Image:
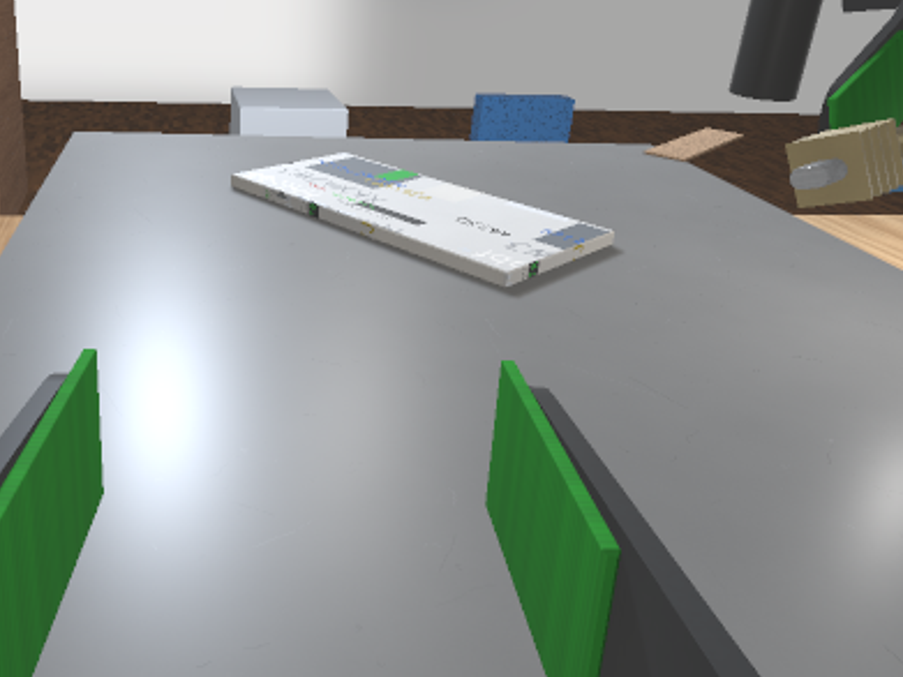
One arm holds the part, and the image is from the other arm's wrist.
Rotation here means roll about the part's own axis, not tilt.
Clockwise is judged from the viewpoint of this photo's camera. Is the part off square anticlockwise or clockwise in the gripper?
anticlockwise
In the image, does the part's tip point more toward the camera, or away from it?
toward
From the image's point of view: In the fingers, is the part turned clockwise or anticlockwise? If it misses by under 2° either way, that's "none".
anticlockwise
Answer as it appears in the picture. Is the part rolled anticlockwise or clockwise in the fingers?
anticlockwise
